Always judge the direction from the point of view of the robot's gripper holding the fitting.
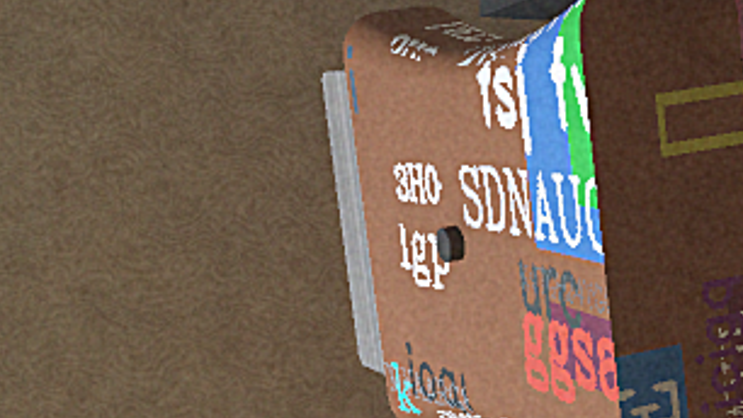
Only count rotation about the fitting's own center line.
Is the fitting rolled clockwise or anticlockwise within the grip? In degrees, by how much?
Anticlockwise, 10°
